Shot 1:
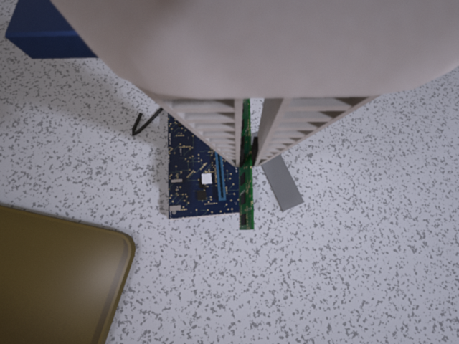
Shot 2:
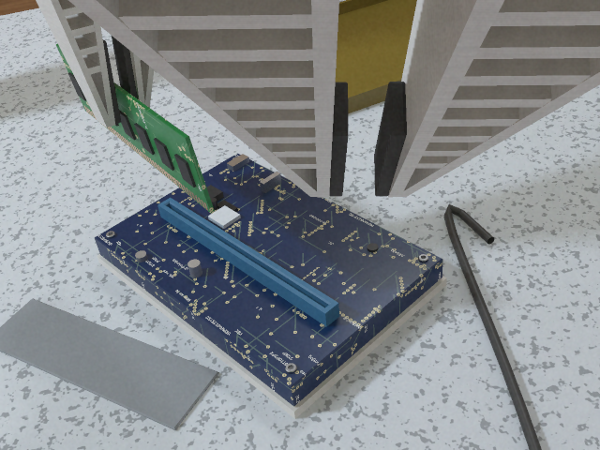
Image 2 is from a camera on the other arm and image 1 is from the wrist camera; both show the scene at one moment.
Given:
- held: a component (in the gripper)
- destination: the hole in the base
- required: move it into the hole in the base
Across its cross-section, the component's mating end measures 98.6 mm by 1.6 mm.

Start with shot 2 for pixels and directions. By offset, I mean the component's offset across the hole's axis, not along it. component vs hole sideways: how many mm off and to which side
28.3 mm, left

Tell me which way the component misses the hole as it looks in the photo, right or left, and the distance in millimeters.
Left, 28.3 millimeters

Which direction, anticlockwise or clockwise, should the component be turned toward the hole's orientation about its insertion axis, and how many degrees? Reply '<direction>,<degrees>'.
anticlockwise,6

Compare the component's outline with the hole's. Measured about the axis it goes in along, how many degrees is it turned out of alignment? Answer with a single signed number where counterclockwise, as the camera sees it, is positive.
-6 degrees

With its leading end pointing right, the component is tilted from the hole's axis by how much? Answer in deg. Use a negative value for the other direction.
5

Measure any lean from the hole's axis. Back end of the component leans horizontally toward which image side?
Left

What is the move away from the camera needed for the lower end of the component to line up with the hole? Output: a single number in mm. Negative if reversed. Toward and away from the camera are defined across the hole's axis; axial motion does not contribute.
-20.4

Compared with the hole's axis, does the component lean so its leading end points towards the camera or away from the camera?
Away

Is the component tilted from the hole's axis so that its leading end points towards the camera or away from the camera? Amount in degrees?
Away, 4°

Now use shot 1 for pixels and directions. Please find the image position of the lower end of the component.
(239, 166)

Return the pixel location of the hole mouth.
(218, 150)

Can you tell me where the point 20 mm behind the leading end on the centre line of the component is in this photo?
(245, 157)

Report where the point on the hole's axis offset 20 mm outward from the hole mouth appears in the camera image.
(218, 142)

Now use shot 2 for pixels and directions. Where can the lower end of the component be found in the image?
(142, 155)

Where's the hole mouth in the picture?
(239, 249)

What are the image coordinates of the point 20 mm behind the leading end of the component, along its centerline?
(126, 113)

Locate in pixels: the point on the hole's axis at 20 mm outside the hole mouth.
(231, 210)

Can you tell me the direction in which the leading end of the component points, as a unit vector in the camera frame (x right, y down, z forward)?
[0.16, 0.71, 0.68]

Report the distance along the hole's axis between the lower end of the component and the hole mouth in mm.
40.2 mm

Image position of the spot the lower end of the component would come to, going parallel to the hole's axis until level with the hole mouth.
(165, 235)

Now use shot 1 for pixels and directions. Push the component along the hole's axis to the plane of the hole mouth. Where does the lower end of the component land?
(234, 178)

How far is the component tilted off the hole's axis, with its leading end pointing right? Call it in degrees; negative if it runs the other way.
-6

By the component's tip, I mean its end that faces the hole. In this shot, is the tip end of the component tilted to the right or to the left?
It's tilted to the left.

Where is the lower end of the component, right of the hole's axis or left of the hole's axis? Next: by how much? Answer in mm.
Right, 21.4 mm

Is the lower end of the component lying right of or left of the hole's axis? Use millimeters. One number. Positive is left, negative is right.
-21.4
